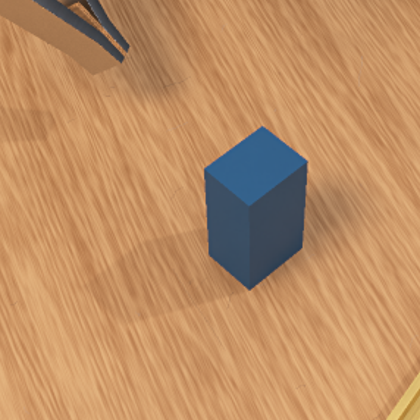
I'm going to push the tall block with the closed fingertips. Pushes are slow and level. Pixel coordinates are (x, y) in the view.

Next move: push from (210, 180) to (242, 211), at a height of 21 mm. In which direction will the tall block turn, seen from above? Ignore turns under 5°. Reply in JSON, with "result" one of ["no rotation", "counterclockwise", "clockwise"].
{"result": "no rotation"}
